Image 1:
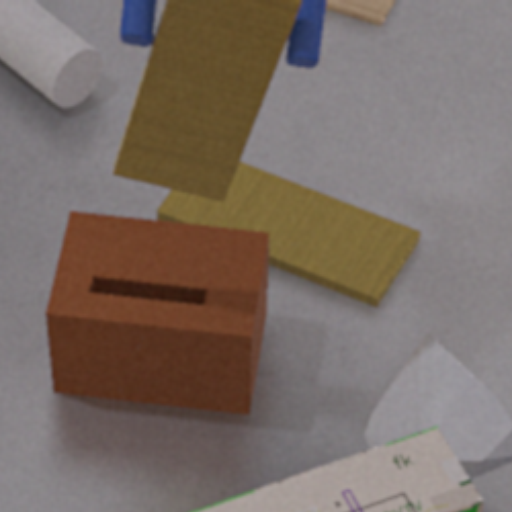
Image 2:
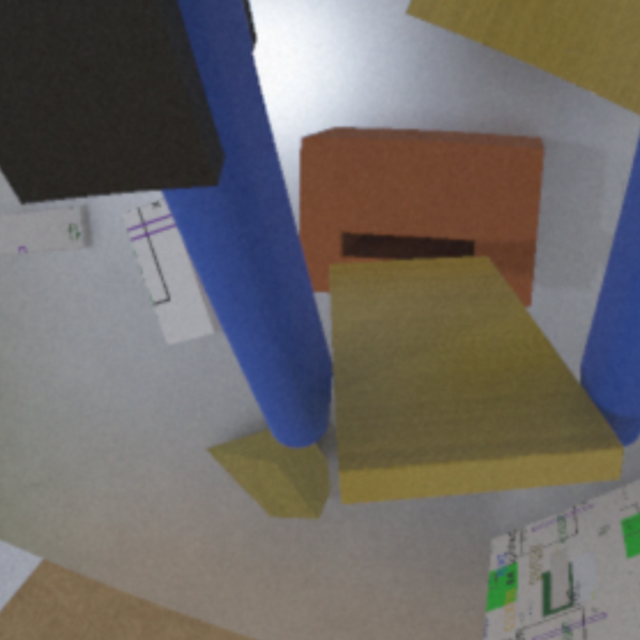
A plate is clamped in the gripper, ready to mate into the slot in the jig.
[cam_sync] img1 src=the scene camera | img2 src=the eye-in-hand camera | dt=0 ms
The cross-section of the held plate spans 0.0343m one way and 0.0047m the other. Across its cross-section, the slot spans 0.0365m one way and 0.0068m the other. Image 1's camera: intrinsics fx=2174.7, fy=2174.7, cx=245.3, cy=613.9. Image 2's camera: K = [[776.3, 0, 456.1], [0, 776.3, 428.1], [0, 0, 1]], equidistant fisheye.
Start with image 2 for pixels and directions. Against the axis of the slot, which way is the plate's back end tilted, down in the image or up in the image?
down
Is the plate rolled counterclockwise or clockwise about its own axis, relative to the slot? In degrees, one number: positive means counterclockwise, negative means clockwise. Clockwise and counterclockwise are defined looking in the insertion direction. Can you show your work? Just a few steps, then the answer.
Across its tip, its midline runs from x=329, y=274 to x=487, y=266
Matched to the slot, that would run from x=329, y=270 to x=487, y=270
So it's rolled about 3° counterclockwise
So: 3
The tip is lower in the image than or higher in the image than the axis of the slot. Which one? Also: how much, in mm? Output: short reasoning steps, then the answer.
Tip at x=409, y=269, slot at x=406, y=248
Gap along the axis ≈ 42.9 mm
Pushed straight in, it lands at x=431, y=230
Its miss has a component of 18.3 px up in the image
Scale that way ≈ 3.6 px/mm
Offset = 18.3 / 3.6 = 5.1 mm
So: higher, 5.1 mm
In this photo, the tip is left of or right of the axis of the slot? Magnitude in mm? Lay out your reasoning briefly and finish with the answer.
Tip at x=409, y=269, slot at x=406, y=248
Gap along the axis ≈ 42.9 mm
Pushed straight in, it lands at x=431, y=230
Its miss has a component of 25.3 px right
Scale that way ≈ 3.68 px/mm
Offset = 25.3 / 3.68 = 6.9 mm
So: right, 6.9 mm
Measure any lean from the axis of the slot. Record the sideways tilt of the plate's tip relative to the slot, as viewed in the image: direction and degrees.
Left, 14°
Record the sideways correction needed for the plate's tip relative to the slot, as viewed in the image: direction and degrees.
Right, 14°
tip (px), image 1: x=169, y=183
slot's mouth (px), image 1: x=147, y=290
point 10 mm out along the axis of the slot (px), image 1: x=147, y=268
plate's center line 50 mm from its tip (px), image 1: x=209, y=69
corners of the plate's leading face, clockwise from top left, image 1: x=113, y=163, x=225, y=190, x=223, y=202, x=112, y=175
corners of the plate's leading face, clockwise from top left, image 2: x=328, y=264, x=487, y=256, x=487, y=276, x=330, y=284
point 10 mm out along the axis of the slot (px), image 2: x=401, y=257
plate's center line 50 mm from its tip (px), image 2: x=442, y=360
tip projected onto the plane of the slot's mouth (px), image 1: x=171, y=279
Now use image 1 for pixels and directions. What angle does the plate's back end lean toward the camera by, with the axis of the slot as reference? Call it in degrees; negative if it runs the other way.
4
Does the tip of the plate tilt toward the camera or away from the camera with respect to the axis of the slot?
away
